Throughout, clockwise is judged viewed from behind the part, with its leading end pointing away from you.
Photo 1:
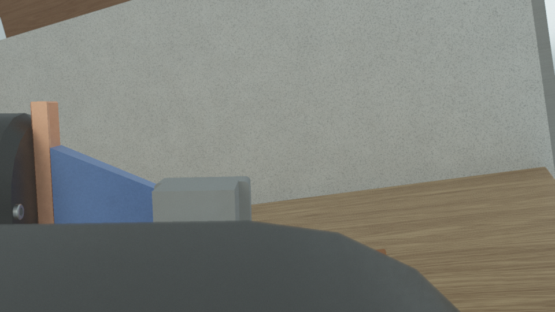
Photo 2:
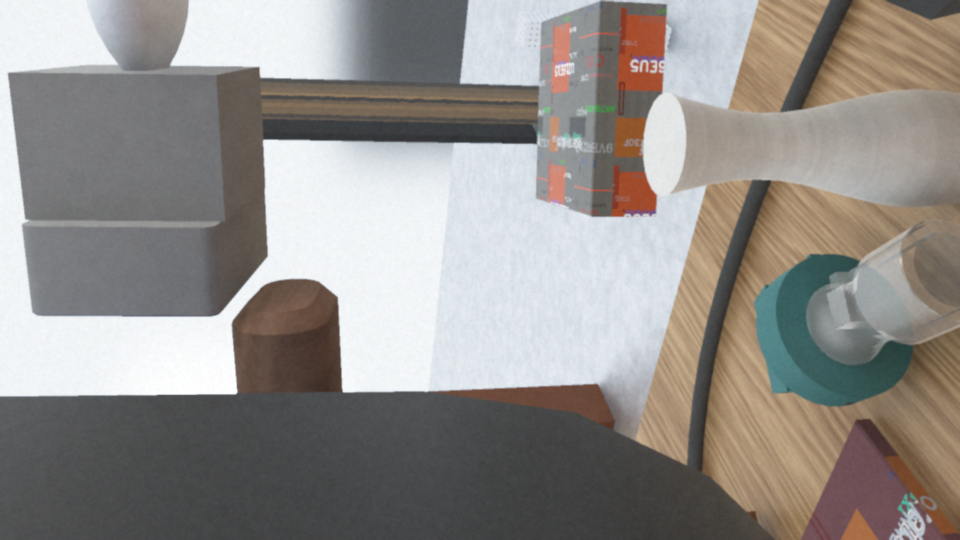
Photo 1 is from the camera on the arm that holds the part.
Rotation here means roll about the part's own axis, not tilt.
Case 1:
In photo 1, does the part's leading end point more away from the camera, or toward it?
Away
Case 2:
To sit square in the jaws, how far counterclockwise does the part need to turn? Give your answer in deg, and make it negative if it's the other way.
0
